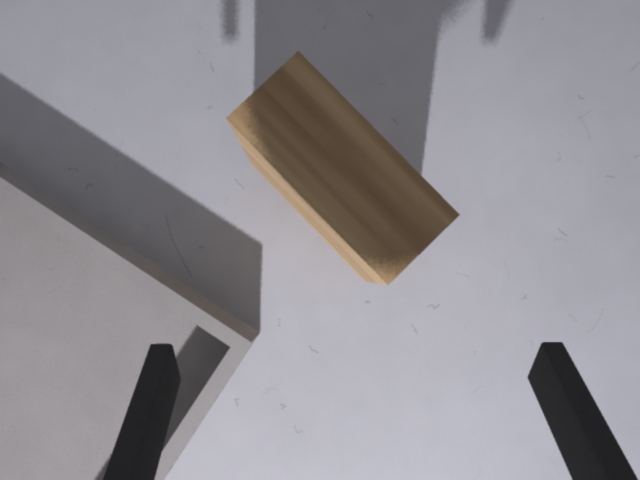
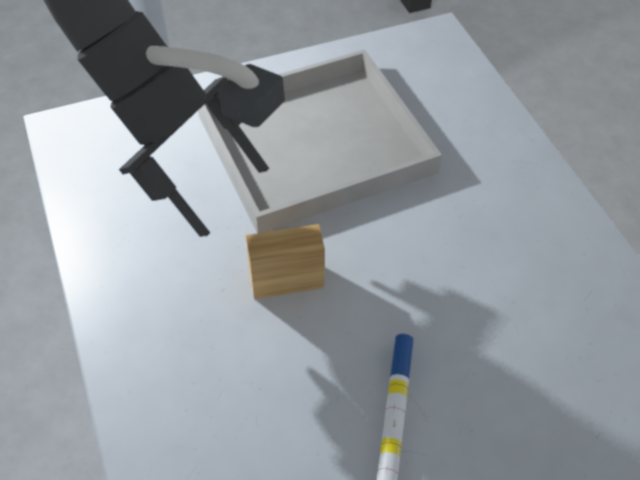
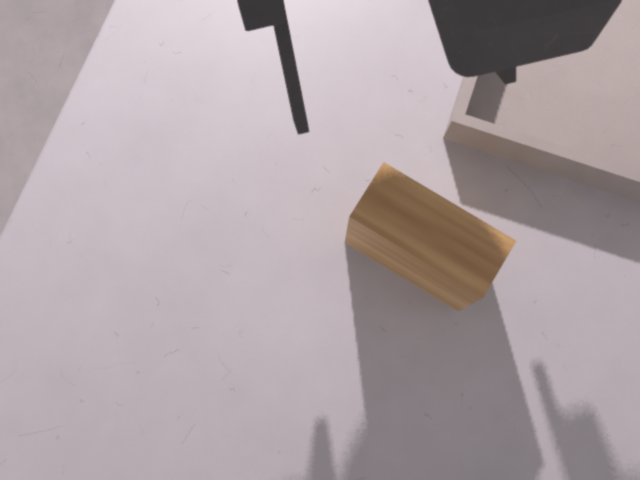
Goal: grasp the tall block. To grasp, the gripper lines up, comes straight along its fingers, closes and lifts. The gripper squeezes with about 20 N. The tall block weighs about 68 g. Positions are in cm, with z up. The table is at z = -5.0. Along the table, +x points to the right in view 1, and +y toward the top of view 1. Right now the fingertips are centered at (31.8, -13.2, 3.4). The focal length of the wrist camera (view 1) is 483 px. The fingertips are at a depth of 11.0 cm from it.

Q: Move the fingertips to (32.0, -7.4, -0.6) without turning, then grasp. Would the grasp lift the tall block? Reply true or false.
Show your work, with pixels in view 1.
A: Open fingertips: (223, 153) and (476, 154)
Their height above the table: 4.4 cm
Way in: clear.
The fingers overlap it by 2.8 cm from their tips.
Width at the pads: 5.0 cm
Once gripped, the pads press on it head-on.
Weight: about 68 g
Center of mass: (337, 185)
The pads can hold that.
Answer: true
